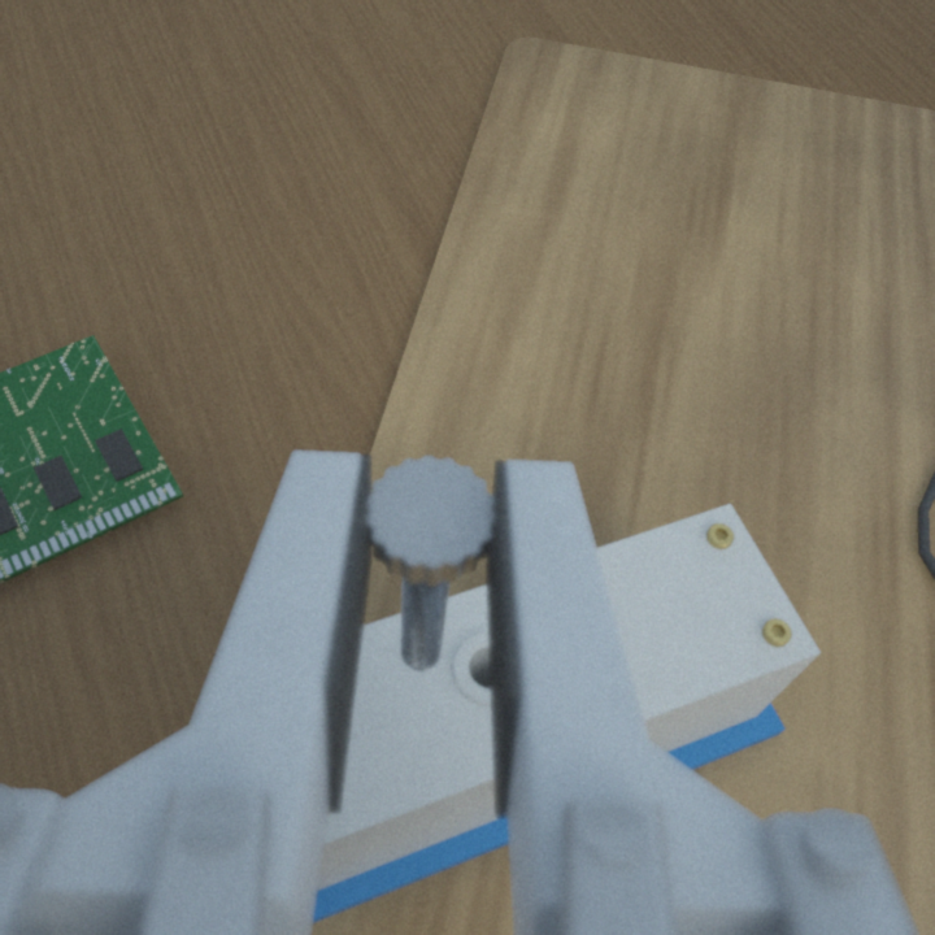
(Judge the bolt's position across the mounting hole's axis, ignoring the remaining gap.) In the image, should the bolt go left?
No
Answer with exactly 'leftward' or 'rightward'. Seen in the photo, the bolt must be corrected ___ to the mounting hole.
rightward
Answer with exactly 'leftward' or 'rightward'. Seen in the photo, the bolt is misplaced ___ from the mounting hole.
leftward
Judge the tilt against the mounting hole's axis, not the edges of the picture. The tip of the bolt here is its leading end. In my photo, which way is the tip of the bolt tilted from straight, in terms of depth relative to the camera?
Toward the camera
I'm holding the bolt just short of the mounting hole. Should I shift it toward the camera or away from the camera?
I should shift it away from the camera.
